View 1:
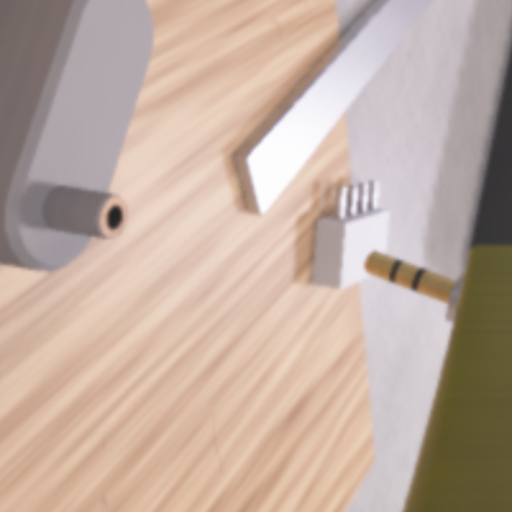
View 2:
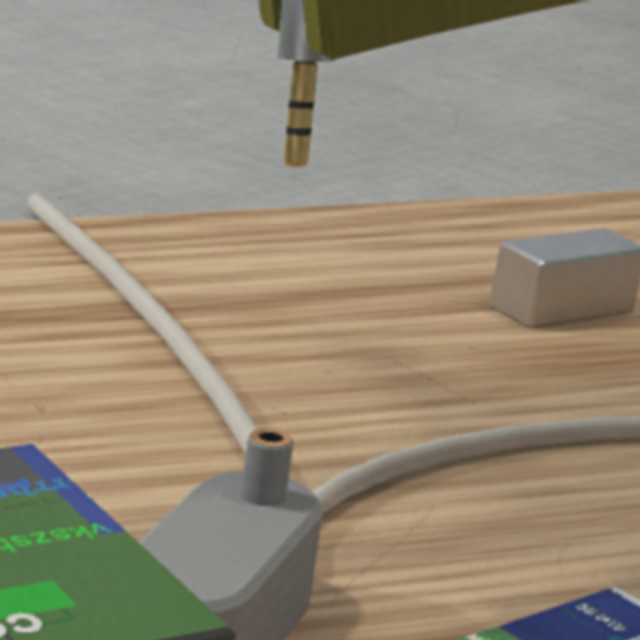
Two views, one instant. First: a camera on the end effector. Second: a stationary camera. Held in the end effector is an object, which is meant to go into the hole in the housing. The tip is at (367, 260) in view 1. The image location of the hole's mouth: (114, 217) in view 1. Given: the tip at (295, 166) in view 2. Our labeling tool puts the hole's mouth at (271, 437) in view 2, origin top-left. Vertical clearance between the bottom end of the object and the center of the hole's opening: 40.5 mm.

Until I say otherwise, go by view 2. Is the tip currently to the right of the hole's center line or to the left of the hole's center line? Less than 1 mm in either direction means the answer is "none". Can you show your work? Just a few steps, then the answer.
Tip at (295, 166), hole at (271, 437)
Gap along the axis ≈ 40.5 mm
Pushed straight in, it lands at (260, 435)
Its miss has a component of 10.4 px to the left
Scale that way ≈ 6.7 px/mm
Offset = 10.4 / 6.7 = 1.6 mm
Answer: left
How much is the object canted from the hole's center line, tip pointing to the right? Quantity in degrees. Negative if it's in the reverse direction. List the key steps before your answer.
Tip at (295, 166)
10 mm back along its center line: (302, 90)
If it were straight, that would be at (304, 93)
The difference has a component of 2.2 px to the left
At about 7.34 px/mm, that's 2.2 / 7.34 = 0.3 mm
Its back end leans asin(0.3 / 10) = 2° that way, so its tip points to the right
Answer: 2
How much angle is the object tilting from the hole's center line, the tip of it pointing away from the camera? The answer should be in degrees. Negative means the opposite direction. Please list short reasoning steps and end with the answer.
If it were straight, the object would be seen about 74° from end-on
It's seen about 85° from end-on
Its back end leans 85 - 74 = 11° further from the camera, so its tip points nearer to the camera
Answer: -11
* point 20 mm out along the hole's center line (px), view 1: (233, 236)
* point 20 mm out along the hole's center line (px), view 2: (287, 309)
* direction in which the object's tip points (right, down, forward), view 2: [-0.05, 0.93, 0.37]
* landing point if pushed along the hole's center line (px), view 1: (120, 219)
